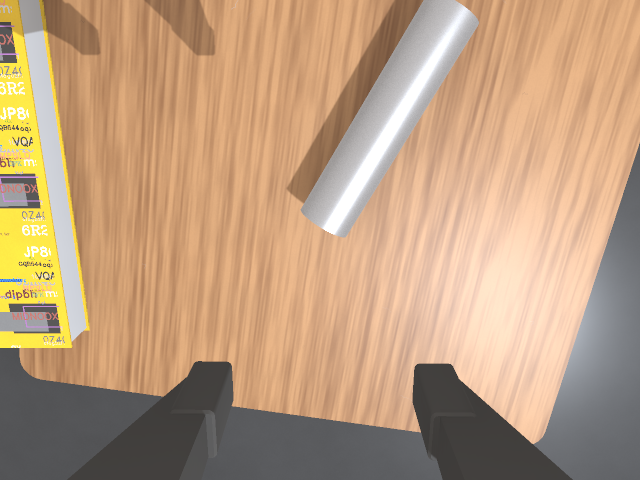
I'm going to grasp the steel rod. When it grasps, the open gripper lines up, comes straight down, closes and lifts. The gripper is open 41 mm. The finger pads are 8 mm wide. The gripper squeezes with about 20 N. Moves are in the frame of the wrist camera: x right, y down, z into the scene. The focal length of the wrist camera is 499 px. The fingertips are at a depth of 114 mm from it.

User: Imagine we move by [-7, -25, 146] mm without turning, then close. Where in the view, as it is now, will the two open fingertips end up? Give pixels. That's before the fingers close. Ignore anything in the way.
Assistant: [268, 253] and [347, 254]

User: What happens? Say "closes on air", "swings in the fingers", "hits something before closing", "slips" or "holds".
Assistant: closes on air

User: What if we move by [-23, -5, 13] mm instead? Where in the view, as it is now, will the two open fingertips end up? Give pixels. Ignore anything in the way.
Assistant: [151, 346] and [313, 348]

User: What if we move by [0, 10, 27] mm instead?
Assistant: [248, 389] and [393, 391]

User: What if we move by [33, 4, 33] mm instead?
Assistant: [365, 362] and [505, 363]
